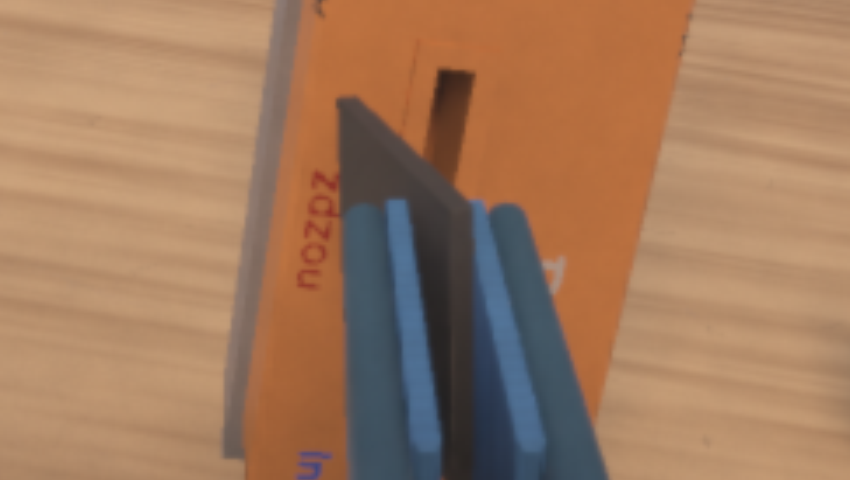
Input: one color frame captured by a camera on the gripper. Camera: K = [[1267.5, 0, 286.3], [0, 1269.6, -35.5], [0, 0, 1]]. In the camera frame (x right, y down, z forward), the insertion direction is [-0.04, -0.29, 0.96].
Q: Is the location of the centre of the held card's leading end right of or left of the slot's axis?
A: Left

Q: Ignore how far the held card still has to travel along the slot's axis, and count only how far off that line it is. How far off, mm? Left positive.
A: 10 mm

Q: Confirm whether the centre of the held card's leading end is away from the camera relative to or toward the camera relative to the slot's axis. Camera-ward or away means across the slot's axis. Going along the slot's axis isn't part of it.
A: Toward

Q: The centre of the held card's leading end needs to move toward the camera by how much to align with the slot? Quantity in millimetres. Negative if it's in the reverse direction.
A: -3

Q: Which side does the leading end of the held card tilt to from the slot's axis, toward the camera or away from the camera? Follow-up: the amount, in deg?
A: Away, 3.6 deg

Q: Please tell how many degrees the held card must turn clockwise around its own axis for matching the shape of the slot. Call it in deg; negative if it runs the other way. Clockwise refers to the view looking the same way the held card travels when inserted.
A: +8.9

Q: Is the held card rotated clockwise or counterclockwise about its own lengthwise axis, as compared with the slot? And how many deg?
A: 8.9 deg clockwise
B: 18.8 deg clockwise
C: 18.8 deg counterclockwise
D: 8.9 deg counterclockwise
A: D

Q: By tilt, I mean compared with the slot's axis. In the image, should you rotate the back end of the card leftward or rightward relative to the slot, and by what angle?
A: Leftward, 12.3°

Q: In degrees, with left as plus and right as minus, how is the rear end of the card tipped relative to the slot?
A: -12.3°

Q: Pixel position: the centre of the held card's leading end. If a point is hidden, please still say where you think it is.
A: (349, 209)

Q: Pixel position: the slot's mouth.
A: (436, 182)

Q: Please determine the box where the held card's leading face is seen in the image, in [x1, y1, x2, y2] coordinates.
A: [335, 94, 362, 320]

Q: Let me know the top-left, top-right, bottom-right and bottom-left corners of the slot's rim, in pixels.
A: (438, 67), (476, 71), (435, 291), (399, 287)

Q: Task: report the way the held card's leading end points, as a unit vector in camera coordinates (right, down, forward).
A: [-0.23, -0.17, 0.96]

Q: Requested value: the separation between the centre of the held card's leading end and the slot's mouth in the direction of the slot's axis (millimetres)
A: 6 mm

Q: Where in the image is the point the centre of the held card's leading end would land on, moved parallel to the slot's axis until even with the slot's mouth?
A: (344, 183)

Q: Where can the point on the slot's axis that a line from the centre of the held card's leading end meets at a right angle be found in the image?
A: (445, 207)
